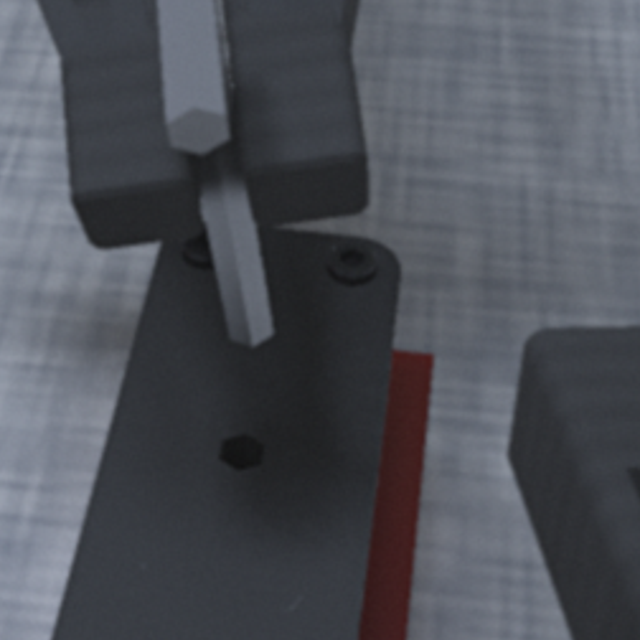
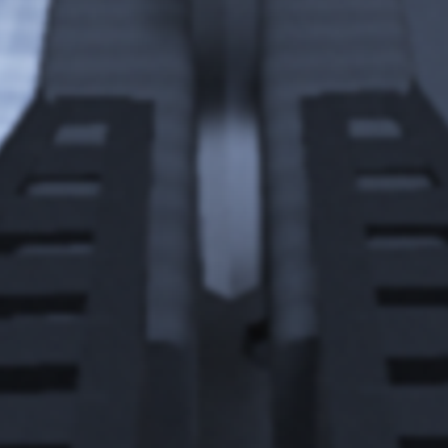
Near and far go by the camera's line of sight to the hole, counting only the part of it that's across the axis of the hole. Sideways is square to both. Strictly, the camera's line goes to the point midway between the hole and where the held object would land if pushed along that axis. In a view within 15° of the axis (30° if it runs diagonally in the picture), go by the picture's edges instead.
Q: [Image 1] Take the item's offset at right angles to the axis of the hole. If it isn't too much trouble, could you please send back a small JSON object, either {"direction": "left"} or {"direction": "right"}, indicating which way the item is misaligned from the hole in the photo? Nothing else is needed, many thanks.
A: {"direction": "right"}

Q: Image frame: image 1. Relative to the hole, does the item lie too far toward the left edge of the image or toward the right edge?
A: It lies too far toward the right edge.

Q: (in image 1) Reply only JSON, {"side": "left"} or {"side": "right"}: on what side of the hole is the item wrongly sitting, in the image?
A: {"side": "right"}

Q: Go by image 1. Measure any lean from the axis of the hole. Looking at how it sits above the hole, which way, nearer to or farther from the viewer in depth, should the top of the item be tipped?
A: Away from the viewer

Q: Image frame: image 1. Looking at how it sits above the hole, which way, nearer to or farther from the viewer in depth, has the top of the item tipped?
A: Toward the viewer

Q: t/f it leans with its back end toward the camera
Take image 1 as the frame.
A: true

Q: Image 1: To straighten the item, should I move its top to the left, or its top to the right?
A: Top to the right

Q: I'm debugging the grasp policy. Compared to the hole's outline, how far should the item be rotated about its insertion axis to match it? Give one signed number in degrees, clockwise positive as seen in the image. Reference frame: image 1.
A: 13°

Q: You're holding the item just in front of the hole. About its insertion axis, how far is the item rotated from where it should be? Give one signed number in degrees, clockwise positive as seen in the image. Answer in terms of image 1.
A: -13°
